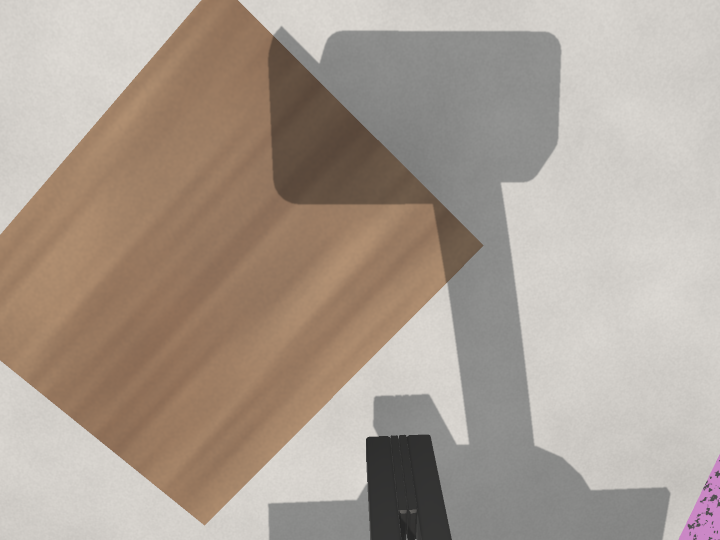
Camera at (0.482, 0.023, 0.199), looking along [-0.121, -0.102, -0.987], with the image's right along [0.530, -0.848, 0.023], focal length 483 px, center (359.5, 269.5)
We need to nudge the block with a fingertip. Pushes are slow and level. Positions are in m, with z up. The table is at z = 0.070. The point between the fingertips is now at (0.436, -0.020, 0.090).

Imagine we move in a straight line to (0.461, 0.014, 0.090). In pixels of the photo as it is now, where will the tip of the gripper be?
(332, 292)

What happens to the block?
It slides, and turns counterclockwise by about 10° (seen from above).
